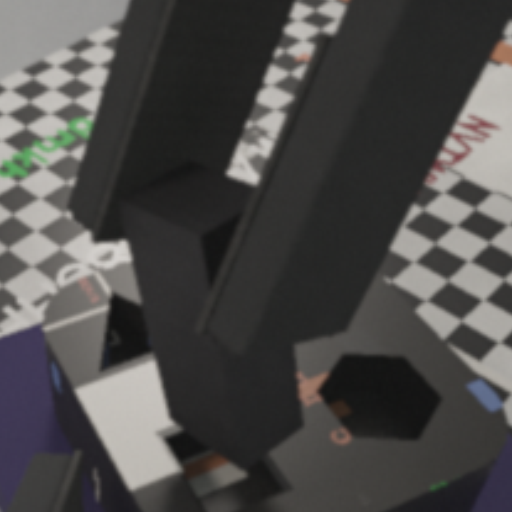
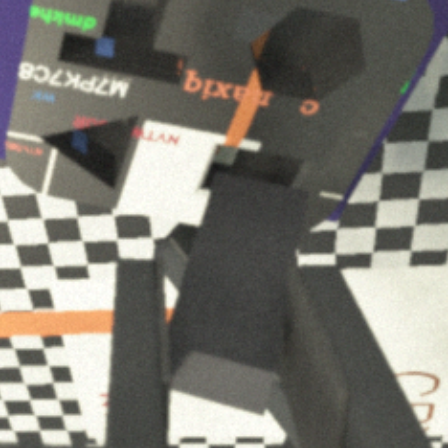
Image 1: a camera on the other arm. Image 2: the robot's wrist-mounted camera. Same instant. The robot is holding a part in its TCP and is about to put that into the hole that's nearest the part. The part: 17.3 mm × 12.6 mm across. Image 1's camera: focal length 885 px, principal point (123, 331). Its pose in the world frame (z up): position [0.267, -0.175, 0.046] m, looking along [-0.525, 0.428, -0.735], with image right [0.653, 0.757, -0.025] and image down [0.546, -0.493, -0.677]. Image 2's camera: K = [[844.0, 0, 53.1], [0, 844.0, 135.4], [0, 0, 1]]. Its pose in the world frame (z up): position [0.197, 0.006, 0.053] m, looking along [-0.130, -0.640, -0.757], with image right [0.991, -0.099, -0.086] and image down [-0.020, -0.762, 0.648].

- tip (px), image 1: (234, 422)
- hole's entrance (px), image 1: (221, 459)
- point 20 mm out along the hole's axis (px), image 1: (229, 381)
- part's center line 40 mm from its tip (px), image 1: (193, 195)
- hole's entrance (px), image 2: (251, 178)
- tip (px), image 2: (258, 204)
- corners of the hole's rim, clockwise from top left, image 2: (218, 146), (305, 163), (282, 208), (199, 192)
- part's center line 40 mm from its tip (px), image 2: (213, 380)
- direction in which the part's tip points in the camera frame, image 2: [0.34, -0.64, 0.69]
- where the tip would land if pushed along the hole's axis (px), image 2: (254, 172)
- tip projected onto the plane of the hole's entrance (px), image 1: (230, 456)
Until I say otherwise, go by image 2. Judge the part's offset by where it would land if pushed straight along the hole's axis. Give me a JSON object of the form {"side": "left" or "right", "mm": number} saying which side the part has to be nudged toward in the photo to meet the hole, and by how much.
{"side": "left", "mm": 0.7}
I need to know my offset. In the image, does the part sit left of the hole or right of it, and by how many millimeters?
Right of it, 0.7 mm
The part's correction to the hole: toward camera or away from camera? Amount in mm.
Away from camera, 1.5 mm.
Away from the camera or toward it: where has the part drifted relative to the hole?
Toward it
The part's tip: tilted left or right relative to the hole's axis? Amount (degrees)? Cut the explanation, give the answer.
right, 15 degrees
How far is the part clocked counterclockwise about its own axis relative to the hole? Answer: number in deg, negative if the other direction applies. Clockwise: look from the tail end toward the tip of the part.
13
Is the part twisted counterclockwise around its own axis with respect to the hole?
yes
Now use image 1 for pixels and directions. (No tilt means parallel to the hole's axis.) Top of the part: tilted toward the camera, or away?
Away
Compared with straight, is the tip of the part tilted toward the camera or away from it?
The tip is tilted 10° toward the camera.
